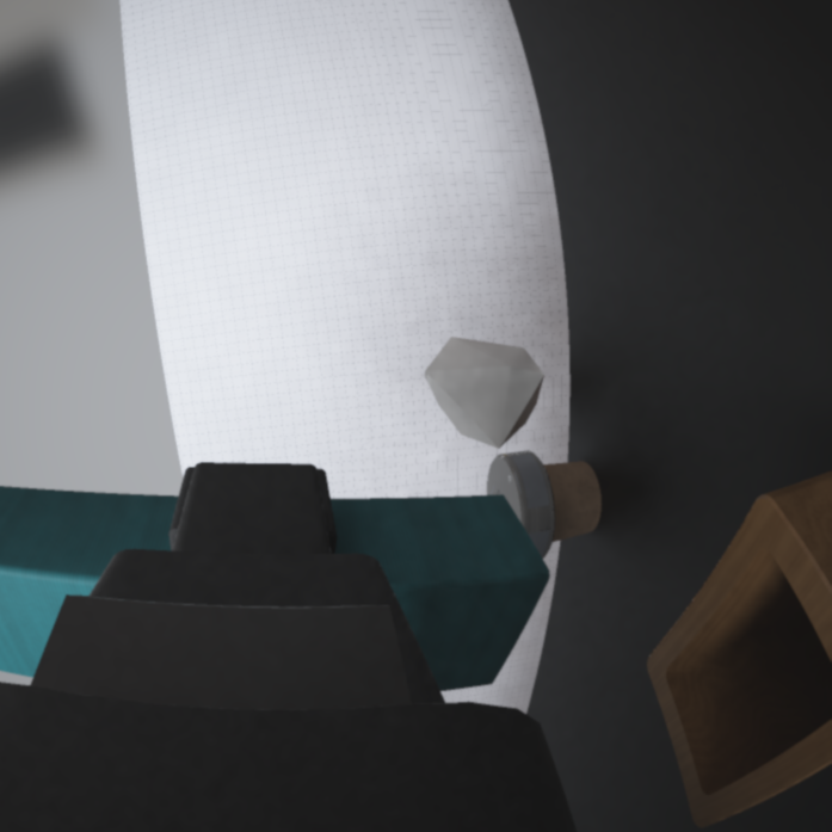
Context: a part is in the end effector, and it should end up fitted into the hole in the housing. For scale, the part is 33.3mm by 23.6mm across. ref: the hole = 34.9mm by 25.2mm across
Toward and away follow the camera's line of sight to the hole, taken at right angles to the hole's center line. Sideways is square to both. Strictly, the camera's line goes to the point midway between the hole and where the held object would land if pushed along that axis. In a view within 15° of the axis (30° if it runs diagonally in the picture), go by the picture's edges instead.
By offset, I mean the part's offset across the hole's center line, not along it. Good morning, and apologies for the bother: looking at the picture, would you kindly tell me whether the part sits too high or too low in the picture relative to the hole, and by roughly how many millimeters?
Too high, by 27 mm
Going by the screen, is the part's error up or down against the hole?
The error is up on the screen.
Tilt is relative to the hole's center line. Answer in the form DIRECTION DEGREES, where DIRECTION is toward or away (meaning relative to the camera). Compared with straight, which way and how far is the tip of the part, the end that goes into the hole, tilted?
away 10
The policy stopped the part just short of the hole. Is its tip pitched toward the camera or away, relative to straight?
Its tip is pitched away from the camera.
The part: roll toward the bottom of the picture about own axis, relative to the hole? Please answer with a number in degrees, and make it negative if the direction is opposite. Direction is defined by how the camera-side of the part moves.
-8
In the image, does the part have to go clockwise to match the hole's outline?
Yes.
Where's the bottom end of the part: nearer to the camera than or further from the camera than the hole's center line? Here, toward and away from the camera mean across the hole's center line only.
Further
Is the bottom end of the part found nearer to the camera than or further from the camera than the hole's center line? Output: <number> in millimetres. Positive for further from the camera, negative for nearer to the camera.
+36
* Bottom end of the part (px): [499, 593]
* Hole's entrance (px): [740, 687]
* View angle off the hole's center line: 49 degrees
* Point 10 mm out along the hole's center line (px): [690, 710]
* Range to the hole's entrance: 8.5 cm
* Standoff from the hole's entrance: 25 mm
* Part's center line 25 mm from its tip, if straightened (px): [376, 609]
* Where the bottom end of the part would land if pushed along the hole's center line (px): [606, 571]
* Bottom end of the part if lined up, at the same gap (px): [596, 744]
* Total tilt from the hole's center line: 10 degrees
